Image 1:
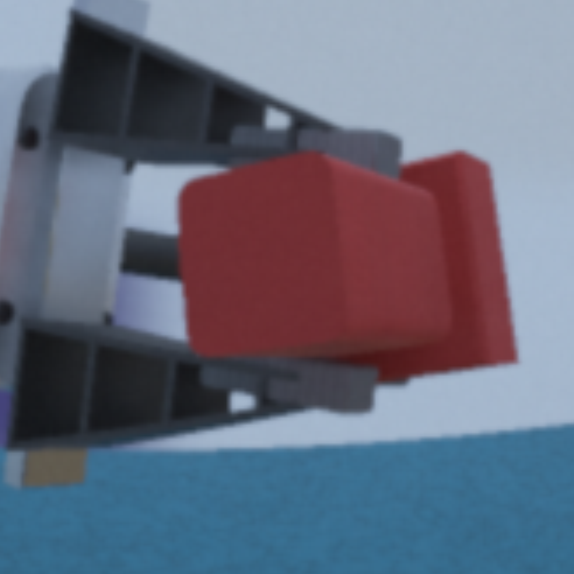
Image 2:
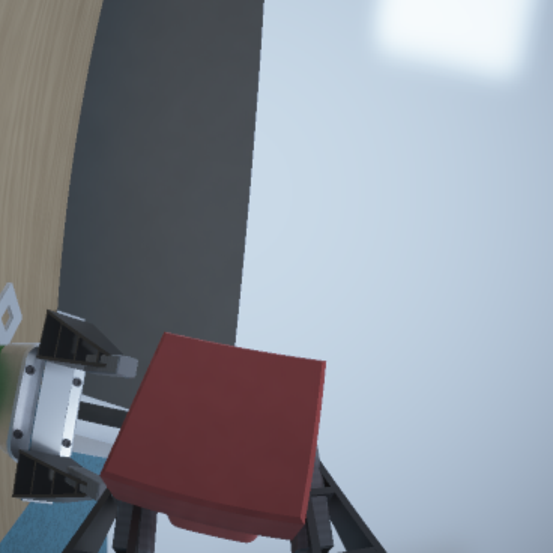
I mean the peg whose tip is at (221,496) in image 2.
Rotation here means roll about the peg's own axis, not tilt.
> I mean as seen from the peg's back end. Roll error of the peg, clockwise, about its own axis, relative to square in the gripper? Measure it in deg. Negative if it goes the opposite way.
14.5

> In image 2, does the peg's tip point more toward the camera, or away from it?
Away

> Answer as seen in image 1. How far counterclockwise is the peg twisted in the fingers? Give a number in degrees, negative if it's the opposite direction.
14.5

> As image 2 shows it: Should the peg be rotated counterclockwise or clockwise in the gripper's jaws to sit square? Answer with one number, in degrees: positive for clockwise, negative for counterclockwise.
-14.5
